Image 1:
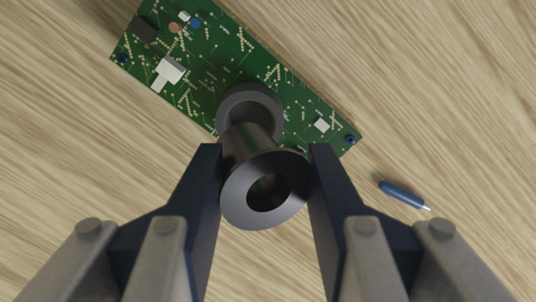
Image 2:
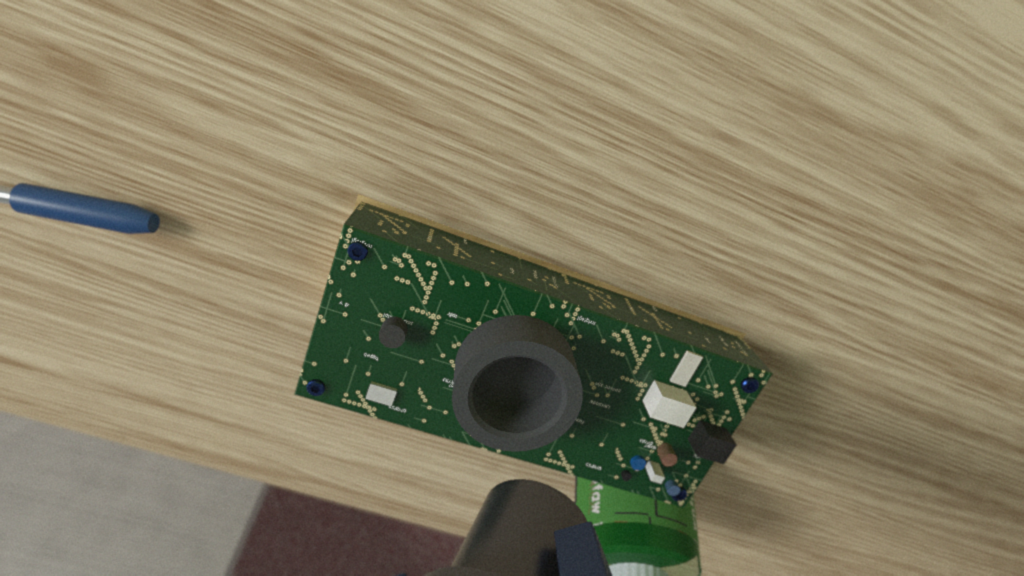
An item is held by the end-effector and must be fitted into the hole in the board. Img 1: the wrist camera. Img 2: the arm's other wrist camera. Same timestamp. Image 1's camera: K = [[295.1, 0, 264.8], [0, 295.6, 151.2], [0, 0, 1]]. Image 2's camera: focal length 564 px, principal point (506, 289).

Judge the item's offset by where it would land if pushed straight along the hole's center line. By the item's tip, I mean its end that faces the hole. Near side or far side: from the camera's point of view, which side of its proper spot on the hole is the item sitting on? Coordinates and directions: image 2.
Far side
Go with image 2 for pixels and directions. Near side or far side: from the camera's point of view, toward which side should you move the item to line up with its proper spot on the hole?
Near side
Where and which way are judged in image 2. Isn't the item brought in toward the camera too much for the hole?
No
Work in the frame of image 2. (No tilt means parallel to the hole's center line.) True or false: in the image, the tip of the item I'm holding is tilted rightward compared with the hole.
True
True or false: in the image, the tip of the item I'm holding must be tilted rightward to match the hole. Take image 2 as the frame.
False
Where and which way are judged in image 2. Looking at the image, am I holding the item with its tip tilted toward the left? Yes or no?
No
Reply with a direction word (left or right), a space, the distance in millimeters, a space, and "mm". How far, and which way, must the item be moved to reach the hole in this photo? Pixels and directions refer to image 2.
left 1.2 mm
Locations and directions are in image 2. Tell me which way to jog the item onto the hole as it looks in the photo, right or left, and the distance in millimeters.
Left, 1.2 millimeters
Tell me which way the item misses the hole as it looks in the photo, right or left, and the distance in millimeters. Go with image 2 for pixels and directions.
Right, 1.2 millimeters
